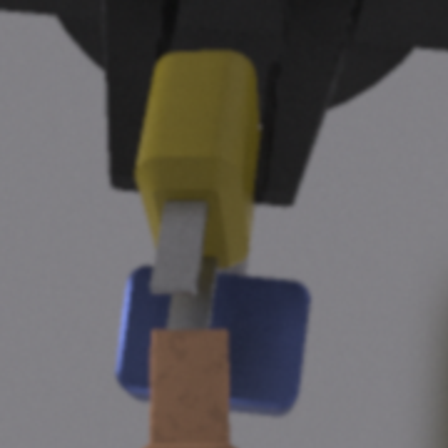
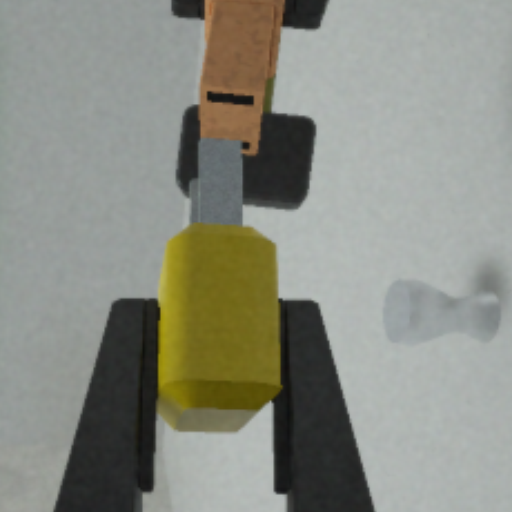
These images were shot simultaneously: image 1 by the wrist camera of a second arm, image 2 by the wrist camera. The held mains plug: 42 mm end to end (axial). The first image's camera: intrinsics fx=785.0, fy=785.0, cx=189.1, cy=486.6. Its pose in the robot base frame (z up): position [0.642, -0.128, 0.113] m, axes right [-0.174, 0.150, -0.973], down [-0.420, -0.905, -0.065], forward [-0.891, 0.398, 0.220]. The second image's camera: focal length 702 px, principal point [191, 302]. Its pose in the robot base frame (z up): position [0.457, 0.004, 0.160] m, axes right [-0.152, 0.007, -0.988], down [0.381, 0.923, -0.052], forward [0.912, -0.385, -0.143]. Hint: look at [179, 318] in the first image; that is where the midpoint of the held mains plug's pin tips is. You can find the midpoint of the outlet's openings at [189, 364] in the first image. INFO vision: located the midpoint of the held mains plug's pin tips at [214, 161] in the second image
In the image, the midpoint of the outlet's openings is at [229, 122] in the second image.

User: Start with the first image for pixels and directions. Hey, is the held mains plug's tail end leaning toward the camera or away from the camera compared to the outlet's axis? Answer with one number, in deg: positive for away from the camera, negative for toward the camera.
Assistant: -0.7
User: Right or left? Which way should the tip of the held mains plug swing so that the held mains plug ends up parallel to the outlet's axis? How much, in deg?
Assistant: 7.2 degrees right
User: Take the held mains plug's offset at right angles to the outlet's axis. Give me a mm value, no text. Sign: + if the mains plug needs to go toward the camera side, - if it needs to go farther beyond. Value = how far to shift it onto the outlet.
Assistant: 1.0
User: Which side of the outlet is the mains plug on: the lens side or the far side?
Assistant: the far side
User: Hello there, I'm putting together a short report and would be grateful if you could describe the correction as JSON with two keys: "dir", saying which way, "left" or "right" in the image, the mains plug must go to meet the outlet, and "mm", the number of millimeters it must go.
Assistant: {"dir": "right", "mm": 1.4}
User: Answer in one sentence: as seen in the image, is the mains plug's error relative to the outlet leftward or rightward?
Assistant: Its error is leftward.
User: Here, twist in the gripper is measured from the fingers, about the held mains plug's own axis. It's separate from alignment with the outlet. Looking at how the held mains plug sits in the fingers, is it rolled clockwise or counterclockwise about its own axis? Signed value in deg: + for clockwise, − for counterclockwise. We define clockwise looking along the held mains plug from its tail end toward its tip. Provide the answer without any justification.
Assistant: 8.0
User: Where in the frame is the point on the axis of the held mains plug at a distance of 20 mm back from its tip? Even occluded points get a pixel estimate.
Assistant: [196, 209]
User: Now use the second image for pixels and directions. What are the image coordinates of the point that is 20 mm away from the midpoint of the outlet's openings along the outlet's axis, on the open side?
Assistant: [213, 230]
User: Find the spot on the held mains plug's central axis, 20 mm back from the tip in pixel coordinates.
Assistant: [213, 277]
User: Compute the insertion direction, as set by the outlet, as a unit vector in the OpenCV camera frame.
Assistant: [0.14, -0.93, 0.34]
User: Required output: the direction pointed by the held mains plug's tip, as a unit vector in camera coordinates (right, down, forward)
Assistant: [0.02, -0.94, 0.34]
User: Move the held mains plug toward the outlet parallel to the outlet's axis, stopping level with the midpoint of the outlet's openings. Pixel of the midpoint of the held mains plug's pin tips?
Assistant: [221, 118]
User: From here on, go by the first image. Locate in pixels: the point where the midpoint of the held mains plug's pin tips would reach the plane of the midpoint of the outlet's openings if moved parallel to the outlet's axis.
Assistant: [179, 367]
